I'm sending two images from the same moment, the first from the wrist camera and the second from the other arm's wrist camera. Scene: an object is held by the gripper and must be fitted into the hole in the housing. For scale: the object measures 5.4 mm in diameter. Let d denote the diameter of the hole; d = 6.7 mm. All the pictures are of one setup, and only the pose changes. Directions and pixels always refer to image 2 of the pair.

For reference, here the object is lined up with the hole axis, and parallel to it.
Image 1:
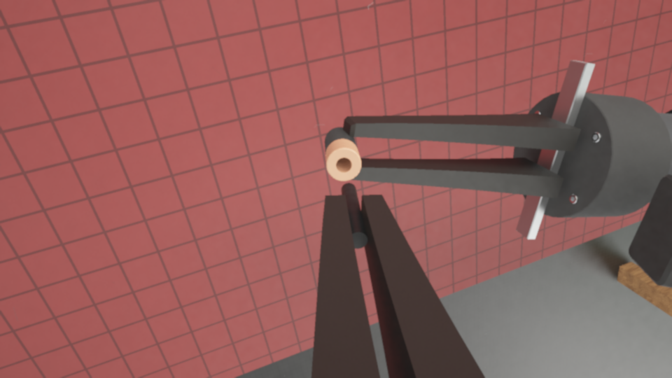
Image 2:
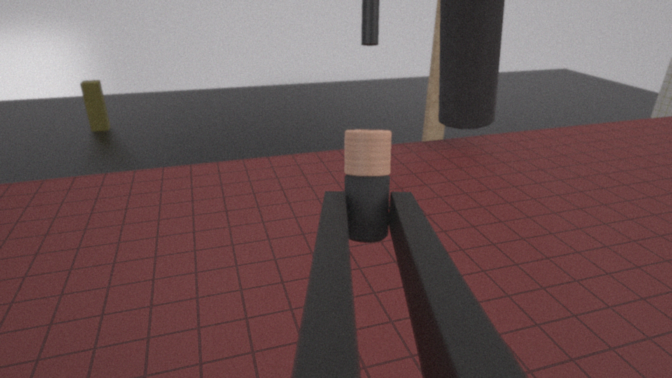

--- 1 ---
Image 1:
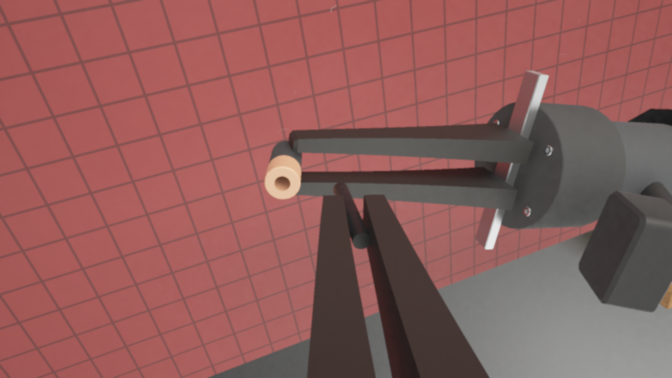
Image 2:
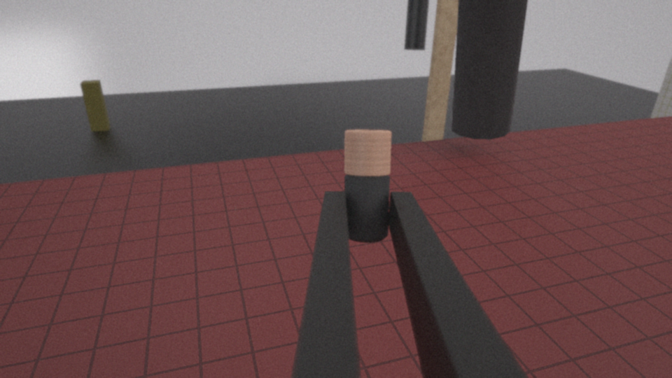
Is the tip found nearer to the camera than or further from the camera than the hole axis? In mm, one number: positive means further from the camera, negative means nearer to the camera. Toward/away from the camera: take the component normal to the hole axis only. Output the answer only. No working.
-20.1
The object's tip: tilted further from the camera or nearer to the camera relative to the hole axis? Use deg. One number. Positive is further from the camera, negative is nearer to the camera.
+6.0

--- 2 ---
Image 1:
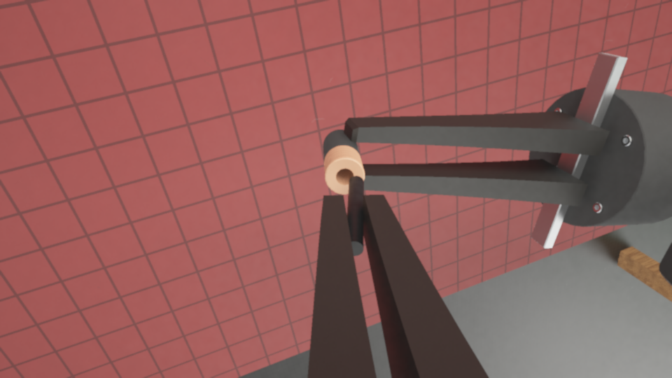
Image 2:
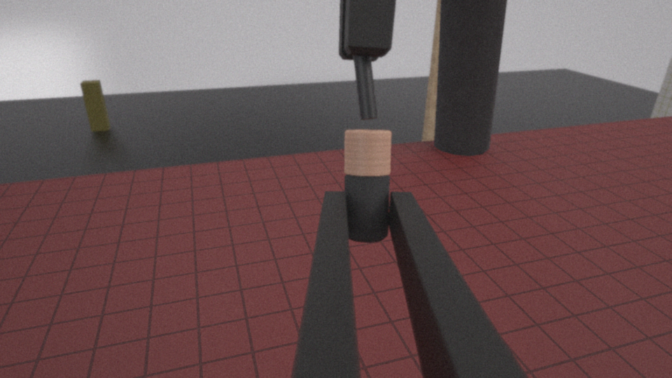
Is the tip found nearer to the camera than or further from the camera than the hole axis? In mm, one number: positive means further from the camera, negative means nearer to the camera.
-3.9
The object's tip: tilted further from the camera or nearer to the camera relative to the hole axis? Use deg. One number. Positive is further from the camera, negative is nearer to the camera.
-4.3

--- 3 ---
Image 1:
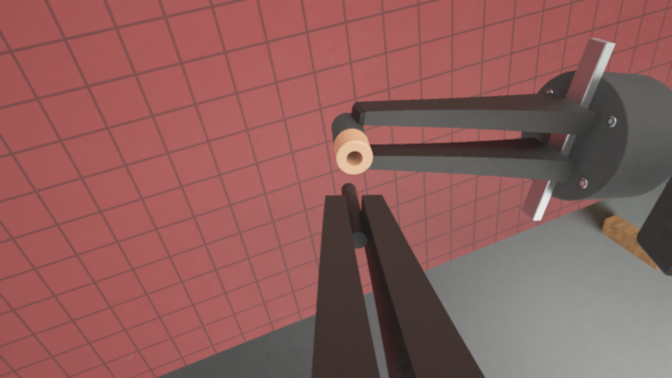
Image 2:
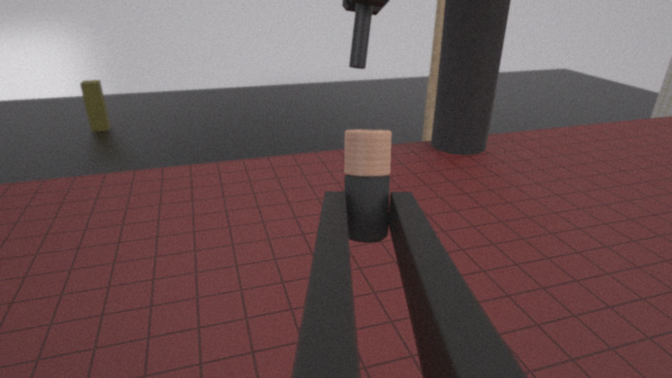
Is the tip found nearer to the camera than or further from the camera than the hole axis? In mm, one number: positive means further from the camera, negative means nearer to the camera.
+3.5
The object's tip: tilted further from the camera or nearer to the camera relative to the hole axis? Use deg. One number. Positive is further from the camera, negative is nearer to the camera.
-2.5

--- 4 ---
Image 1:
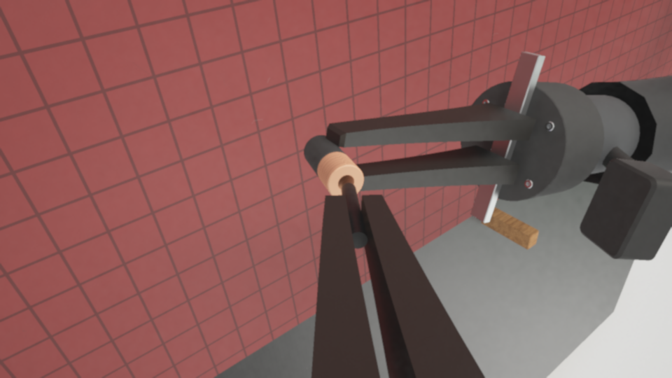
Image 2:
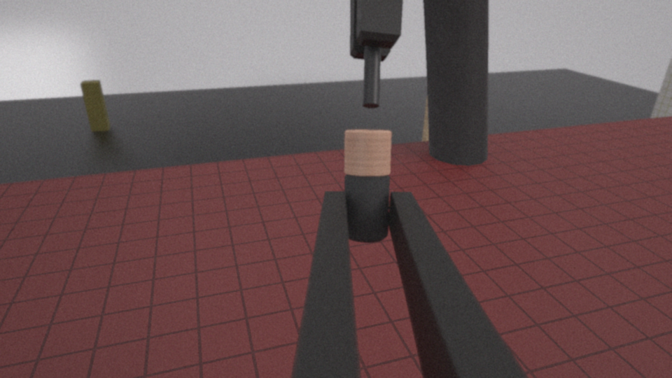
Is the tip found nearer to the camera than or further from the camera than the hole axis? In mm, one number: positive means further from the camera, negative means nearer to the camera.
+2.3
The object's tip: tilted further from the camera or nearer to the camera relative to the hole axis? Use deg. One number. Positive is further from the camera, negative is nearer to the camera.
-17.2
